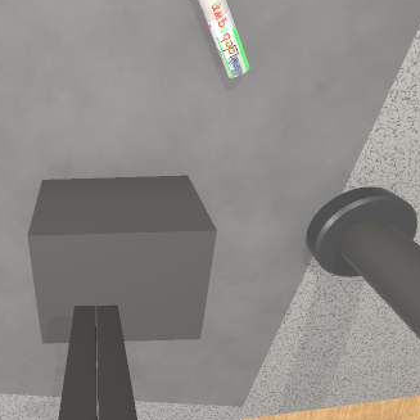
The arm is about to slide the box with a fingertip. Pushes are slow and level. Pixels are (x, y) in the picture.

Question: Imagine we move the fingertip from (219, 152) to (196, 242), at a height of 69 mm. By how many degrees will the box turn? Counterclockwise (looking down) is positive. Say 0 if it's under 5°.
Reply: -17
